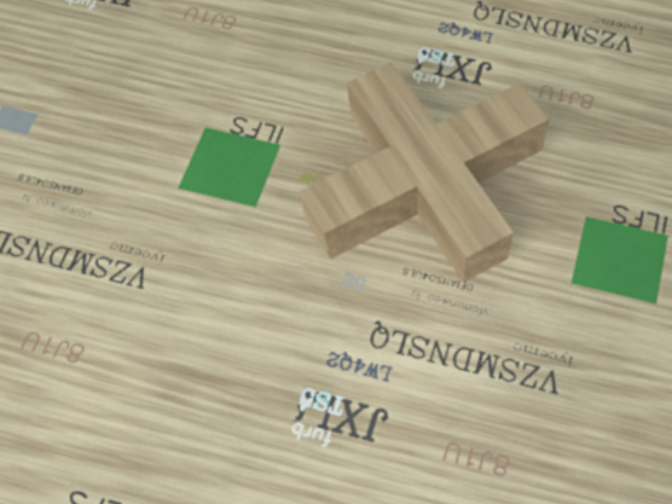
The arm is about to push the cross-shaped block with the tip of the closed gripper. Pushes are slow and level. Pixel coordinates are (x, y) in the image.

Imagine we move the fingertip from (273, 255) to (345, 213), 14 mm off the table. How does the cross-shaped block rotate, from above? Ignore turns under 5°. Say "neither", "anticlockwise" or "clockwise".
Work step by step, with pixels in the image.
In the image, it goes mostly right.
The center of mass is at (426, 169). Projected to the push's height, it's at (426, 164).
The push's line passes through the center of mass.
Pushing right, through the center of mass, slides it with almost no turn.
Answer: neither
